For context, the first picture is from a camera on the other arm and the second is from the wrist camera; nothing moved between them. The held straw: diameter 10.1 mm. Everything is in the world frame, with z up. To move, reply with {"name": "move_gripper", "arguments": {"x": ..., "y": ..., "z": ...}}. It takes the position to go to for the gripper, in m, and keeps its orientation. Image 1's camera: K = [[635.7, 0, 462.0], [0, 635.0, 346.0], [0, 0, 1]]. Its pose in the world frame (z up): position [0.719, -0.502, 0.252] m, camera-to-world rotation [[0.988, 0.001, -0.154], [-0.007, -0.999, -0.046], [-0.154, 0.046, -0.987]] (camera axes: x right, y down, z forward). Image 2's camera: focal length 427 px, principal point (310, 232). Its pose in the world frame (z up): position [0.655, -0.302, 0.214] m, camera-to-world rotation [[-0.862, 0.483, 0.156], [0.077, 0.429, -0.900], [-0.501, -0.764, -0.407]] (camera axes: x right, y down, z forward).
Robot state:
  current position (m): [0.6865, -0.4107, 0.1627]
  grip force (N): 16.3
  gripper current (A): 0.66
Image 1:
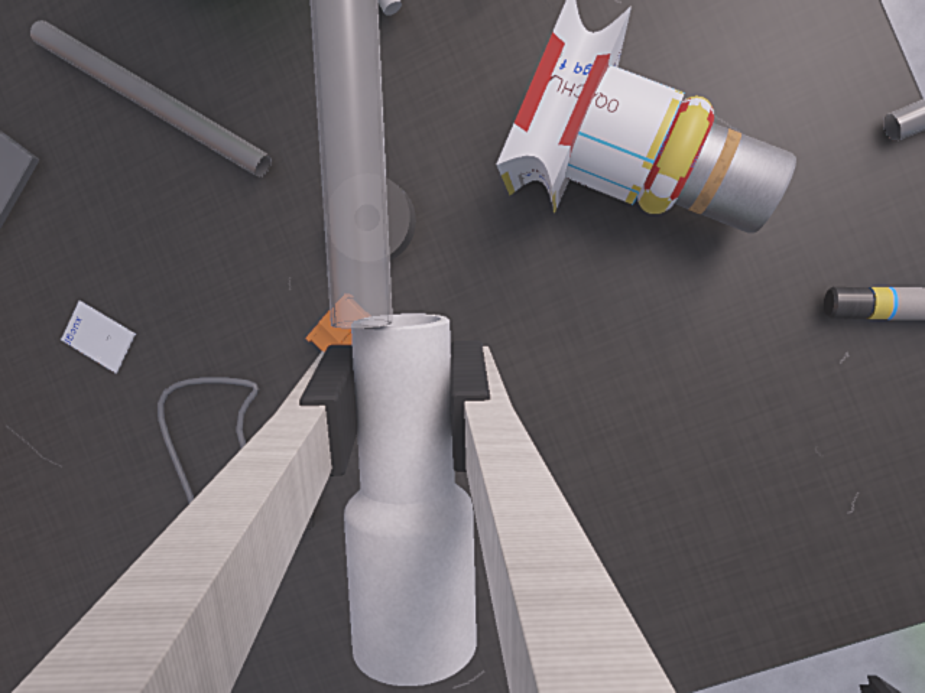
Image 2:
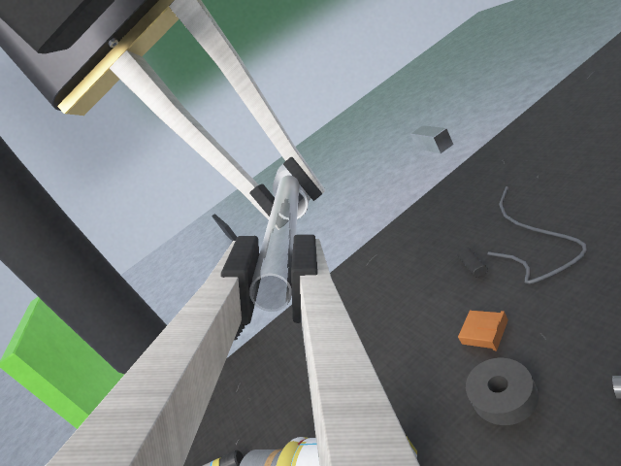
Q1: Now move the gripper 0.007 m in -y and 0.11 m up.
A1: {"name": "move_gripper", "arguments": {"x": 0.6865, "y": -0.4177, "z": 0.2727}}

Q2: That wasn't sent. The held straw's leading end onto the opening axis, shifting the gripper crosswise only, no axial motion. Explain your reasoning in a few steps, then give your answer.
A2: Now at [0.6865, -0.4107, 0.1627]
Move by [0.0042, 0.0012, -0.0088]
x: 0.6865 + 0.0042 = 0.6907
y: -0.4107 + 0.0012 = -0.4095
z: 0.1627 - 0.0088 = 0.1539
Final answer: {"name": "move_gripper", "arguments": {"x": 0.6907, "y": -0.4095, "z": 0.1539}}
